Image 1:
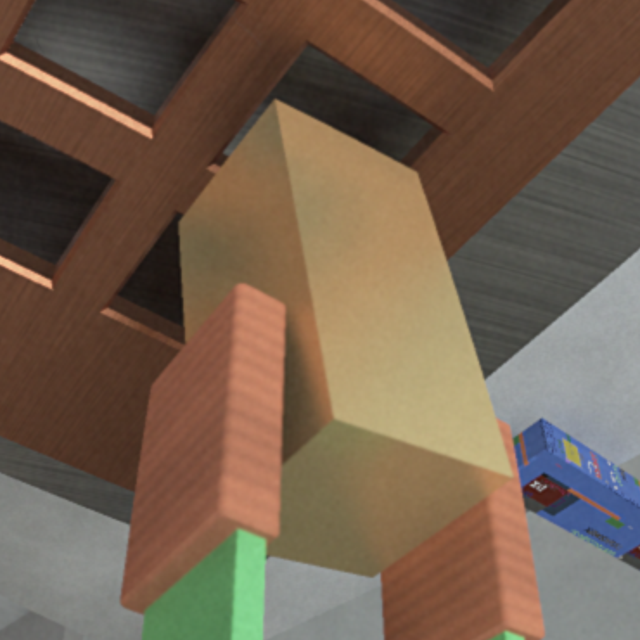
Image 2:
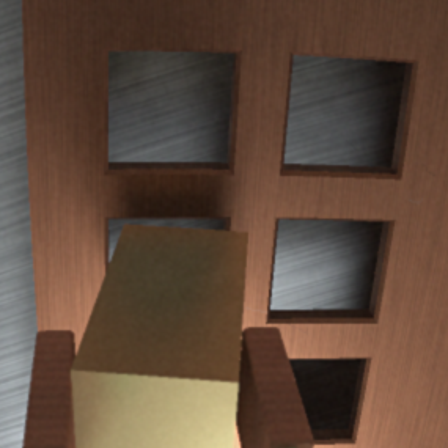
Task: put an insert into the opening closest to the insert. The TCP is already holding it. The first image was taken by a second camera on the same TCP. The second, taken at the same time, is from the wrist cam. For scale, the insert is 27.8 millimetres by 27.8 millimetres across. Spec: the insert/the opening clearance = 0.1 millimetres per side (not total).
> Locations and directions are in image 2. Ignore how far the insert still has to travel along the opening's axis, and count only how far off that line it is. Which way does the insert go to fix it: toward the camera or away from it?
Away from the camera, 3 mm.
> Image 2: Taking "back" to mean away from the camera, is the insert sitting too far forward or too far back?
too far forward
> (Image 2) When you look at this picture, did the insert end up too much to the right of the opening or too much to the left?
right
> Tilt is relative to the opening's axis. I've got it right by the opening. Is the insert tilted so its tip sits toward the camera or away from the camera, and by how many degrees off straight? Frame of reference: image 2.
Tip away from the camera, 2°
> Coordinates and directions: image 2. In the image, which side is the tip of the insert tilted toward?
Right
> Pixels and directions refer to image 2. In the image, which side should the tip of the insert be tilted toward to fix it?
Left
